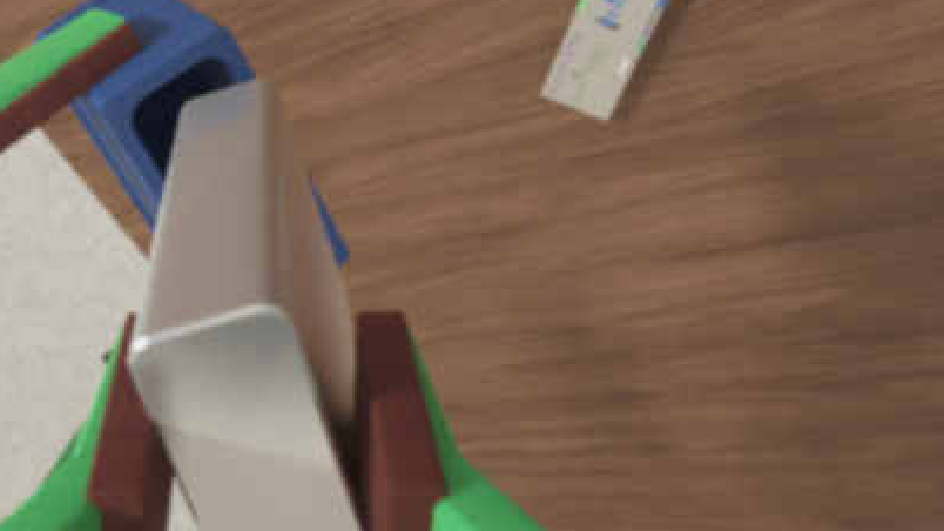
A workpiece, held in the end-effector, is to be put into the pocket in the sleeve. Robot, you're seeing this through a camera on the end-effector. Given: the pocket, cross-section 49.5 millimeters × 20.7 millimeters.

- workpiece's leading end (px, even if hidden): (266, 207)
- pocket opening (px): (234, 188)
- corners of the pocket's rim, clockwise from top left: (121, 112), (219, 47), (334, 254), (248, 314)
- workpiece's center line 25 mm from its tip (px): (266, 266)
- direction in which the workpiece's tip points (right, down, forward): [0.00, -0.40, 0.92]
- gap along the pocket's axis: 10 mm
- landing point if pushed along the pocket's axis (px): (246, 190)
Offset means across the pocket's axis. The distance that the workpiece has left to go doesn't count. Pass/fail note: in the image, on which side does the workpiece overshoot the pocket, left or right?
Right
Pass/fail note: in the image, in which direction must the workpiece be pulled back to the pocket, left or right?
Left
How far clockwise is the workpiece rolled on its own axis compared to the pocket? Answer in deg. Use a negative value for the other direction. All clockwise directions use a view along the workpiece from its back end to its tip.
10
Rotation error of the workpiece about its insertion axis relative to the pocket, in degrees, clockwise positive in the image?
+10
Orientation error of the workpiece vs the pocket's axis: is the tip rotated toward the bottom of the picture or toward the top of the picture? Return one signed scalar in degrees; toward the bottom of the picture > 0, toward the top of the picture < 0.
-1
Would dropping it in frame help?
No
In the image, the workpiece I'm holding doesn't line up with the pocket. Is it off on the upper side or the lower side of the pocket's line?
lower
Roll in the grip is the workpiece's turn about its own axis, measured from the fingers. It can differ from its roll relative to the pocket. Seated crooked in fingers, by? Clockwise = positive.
-17°
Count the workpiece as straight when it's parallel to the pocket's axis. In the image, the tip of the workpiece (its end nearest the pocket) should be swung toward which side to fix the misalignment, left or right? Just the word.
left
